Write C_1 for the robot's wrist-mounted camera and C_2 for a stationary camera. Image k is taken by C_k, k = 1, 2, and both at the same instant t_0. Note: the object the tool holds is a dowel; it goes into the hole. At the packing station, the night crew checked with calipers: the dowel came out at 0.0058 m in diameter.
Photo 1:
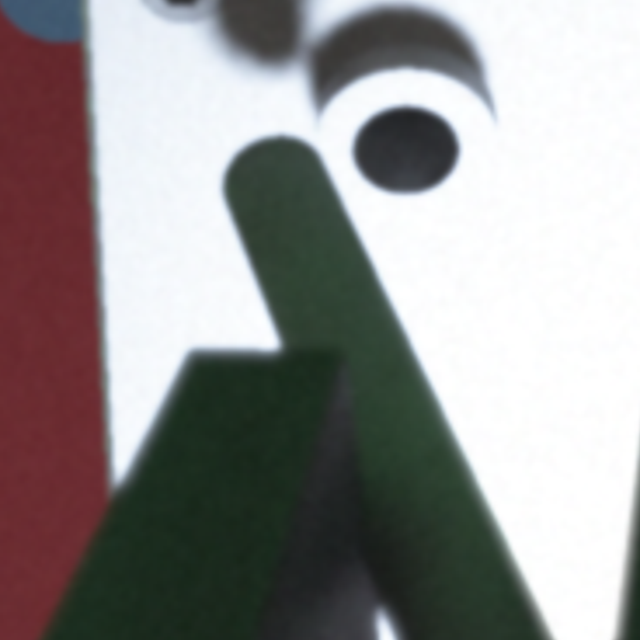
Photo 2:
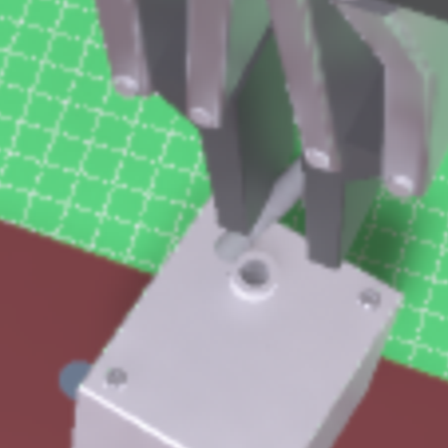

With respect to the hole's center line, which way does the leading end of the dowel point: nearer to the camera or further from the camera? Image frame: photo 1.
Further

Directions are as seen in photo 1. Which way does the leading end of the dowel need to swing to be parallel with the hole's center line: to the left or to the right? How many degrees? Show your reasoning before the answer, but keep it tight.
Leading end at (274, 181)
30 mm back along its center line: (412, 497)
If it were straight, that would be at (219, 567)
The difference has a component of 186.0 px to the right
At about 24.11 px/mm, that's 186.0 / 24.11 = 7.7 mm
Its tail end leans asin(7.7 / 30) = 15° that way, so its leading end points to the left
Answer: Right, 15°
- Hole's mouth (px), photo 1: (406, 150)
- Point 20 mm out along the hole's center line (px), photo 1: (396, 372)
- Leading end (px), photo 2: (227, 249)
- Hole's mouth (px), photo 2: (254, 272)
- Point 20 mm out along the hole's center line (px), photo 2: (265, 228)
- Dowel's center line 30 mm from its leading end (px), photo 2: (283, 193)
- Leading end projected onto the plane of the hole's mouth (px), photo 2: (226, 256)
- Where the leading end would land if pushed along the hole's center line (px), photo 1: (278, 150)

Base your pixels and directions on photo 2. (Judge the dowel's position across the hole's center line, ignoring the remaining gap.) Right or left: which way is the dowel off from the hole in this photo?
It's off to the left.
